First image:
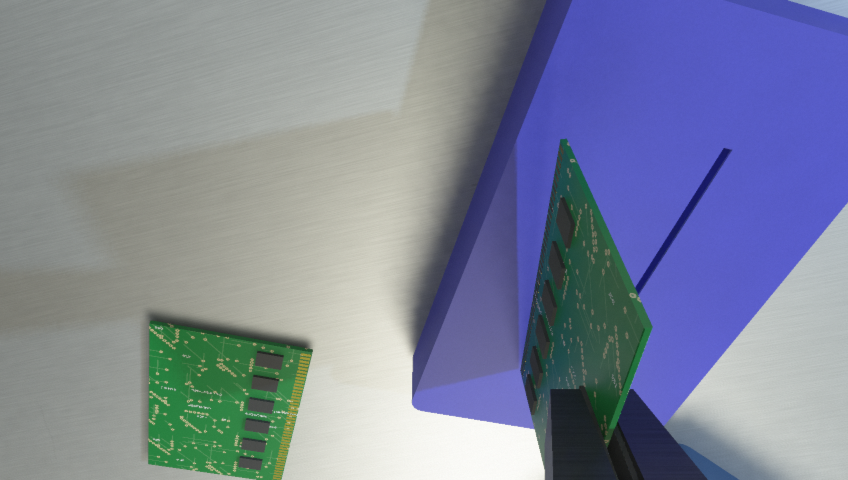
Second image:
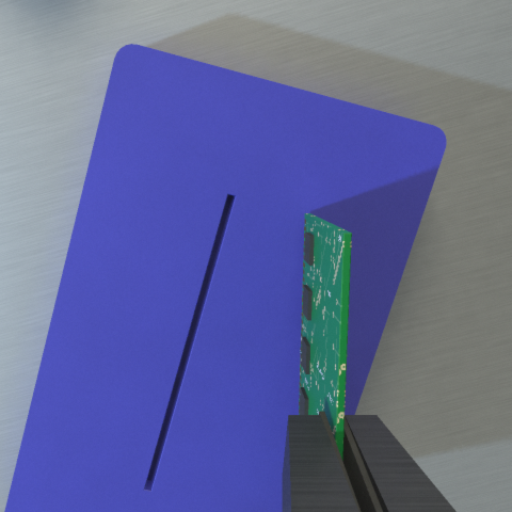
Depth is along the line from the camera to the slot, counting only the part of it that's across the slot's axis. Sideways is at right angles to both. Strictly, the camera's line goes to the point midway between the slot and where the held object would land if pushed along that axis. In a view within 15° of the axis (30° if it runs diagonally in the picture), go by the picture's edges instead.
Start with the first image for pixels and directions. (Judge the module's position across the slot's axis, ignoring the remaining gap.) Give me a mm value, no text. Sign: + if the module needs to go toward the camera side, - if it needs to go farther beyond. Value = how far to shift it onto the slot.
-17.5
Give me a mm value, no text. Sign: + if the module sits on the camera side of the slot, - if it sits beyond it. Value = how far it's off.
17.5
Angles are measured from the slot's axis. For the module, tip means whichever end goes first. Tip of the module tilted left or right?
Left
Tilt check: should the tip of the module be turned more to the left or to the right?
right
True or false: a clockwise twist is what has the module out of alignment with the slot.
False
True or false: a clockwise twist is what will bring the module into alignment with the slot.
True
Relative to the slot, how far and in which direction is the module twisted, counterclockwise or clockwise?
It's twisted 15° counterclockwise.
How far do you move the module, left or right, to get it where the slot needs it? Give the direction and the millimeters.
27.9 mm right
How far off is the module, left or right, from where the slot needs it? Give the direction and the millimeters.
27.9 mm left
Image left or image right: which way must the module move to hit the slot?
Image right
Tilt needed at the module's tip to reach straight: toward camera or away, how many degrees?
Away, 6°
